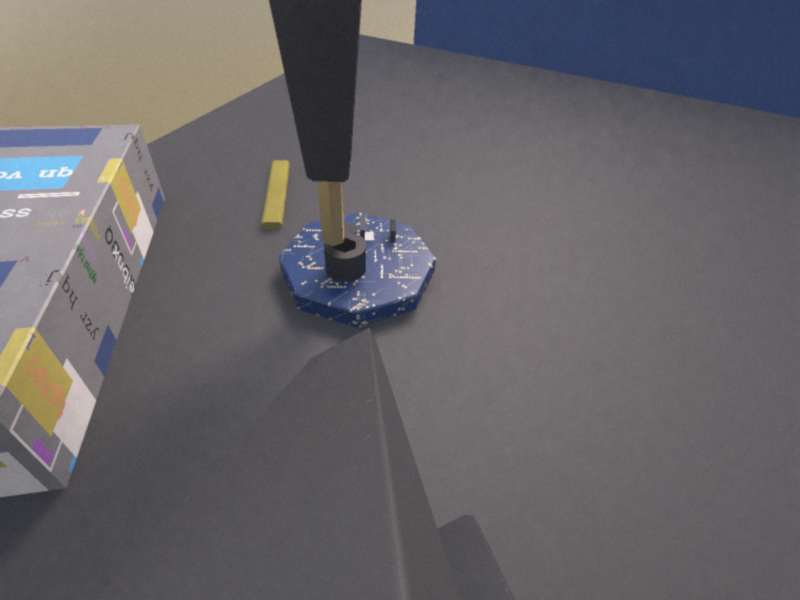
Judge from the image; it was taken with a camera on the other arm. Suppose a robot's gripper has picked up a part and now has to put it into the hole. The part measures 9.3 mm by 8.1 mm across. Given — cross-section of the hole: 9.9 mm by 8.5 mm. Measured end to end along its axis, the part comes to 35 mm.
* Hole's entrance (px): x=344, y=245
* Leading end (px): x=333, y=239
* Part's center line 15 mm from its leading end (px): x=331, y=206
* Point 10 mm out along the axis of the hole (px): x=344, y=224
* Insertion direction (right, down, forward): [-0.06, 0.73, 0.68]
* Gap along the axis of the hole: 2.8 mm
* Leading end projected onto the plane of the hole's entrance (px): x=333, y=245
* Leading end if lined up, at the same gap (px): x=344, y=239
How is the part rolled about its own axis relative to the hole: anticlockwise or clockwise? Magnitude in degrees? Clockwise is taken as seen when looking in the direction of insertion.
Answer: 1.1° clockwise
